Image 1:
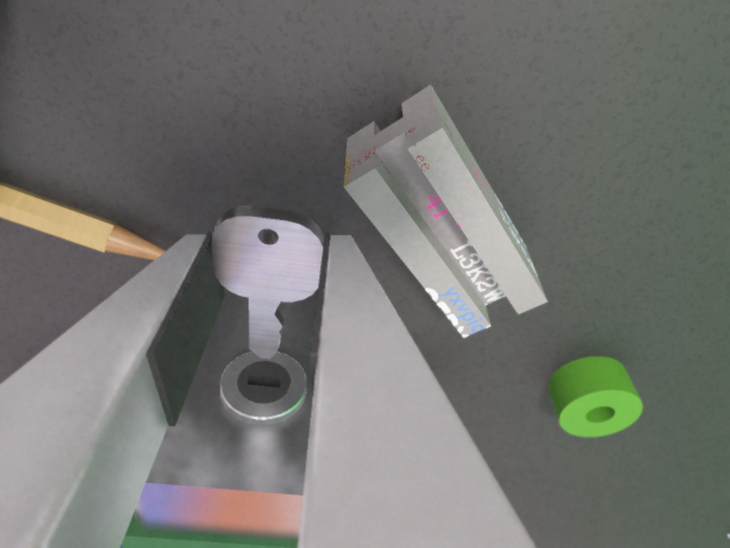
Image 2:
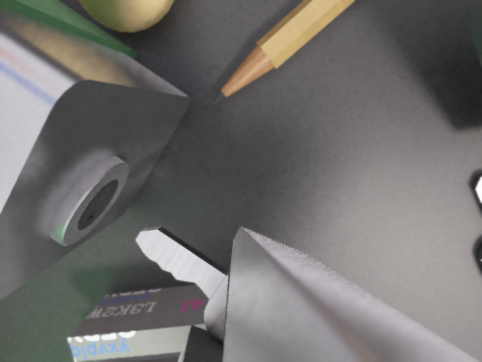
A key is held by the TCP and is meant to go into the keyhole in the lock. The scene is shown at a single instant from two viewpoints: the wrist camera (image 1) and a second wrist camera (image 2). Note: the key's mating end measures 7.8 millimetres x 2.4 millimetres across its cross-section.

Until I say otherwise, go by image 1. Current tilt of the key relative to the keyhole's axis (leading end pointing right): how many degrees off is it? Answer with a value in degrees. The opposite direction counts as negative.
0.8

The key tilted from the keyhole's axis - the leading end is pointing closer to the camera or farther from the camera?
farther

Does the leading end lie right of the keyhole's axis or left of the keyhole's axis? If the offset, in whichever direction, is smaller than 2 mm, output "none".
none
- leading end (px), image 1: [266, 354]
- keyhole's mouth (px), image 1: [264, 381]
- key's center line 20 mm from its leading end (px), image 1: [267, 298]
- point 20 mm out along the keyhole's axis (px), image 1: [267, 329]
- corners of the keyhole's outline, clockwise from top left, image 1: [249, 375], [281, 378], [279, 387], [247, 384]
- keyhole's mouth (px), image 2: [98, 204]
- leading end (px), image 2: [140, 234]
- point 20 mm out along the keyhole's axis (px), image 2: [172, 252]
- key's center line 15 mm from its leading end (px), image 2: [195, 270]
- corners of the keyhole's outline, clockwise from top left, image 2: [103, 191], [110, 188], [94, 216], [87, 220]
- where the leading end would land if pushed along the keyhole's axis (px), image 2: [96, 205]
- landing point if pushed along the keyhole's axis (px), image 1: [264, 383]

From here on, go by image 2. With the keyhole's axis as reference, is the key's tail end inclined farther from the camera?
no
